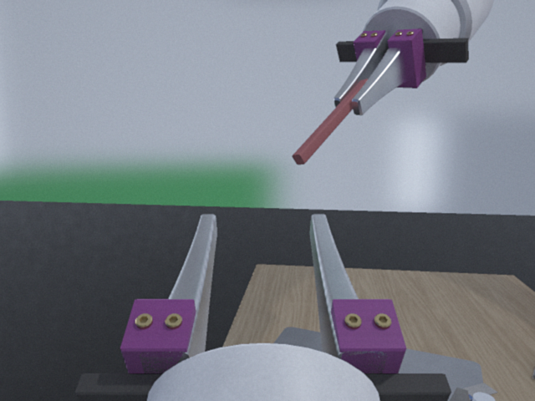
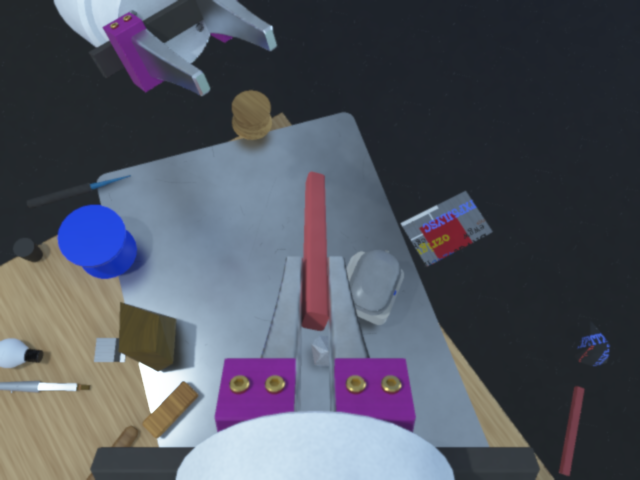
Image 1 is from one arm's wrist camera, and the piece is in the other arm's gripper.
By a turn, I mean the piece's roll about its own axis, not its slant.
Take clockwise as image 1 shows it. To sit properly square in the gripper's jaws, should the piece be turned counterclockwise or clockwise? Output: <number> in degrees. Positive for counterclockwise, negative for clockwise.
-16
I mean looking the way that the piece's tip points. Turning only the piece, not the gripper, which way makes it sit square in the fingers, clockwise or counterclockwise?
Counterclockwise
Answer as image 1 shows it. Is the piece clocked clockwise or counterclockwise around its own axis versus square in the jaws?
Counterclockwise
